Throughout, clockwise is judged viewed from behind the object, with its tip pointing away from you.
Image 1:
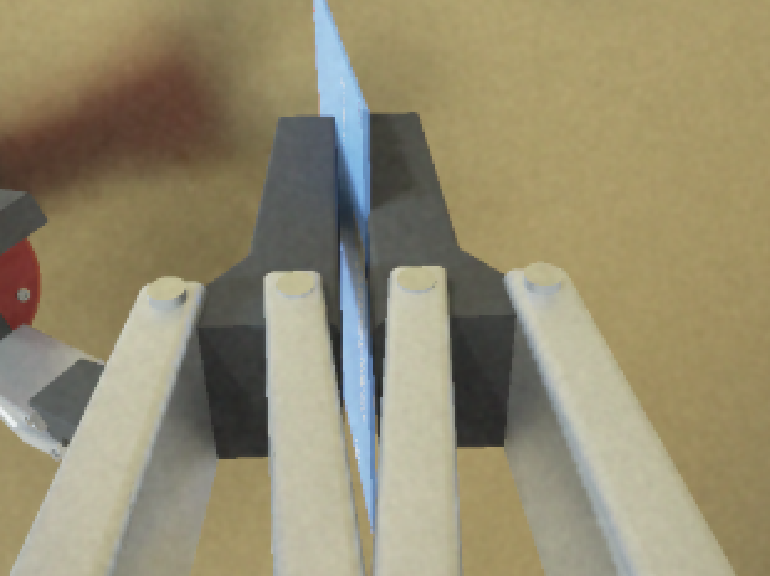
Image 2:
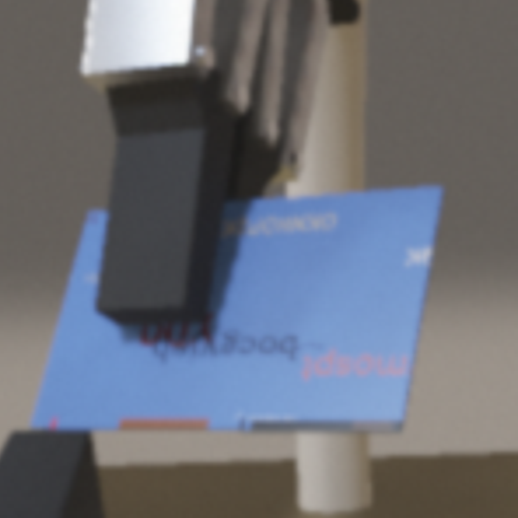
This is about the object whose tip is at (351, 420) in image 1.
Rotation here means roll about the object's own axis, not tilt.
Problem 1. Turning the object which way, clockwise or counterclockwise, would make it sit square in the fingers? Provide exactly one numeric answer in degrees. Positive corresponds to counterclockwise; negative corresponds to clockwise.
-8
